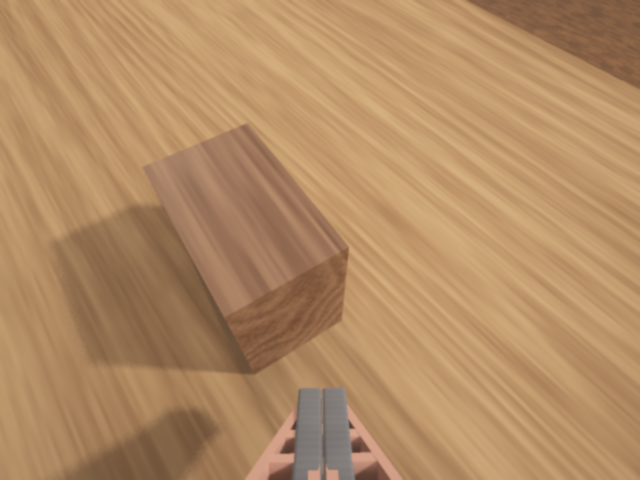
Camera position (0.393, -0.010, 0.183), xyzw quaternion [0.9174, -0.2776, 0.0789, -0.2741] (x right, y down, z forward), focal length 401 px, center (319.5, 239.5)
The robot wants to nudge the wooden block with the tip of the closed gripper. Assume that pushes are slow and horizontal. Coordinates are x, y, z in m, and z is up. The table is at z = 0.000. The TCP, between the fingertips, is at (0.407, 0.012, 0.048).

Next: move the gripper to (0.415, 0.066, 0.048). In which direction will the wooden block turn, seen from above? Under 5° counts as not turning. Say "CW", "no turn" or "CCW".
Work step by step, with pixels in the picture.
The push goes from (322, 403) to (262, 267).
In the picture, it goes mostly up.
The center of mass is at (251, 251). Projected to the push's height, it's at (246, 232).
The push's line passes through the center of mass.
Pushing up, through the center of mass, slides it with almost no turn.
Answer: no turn
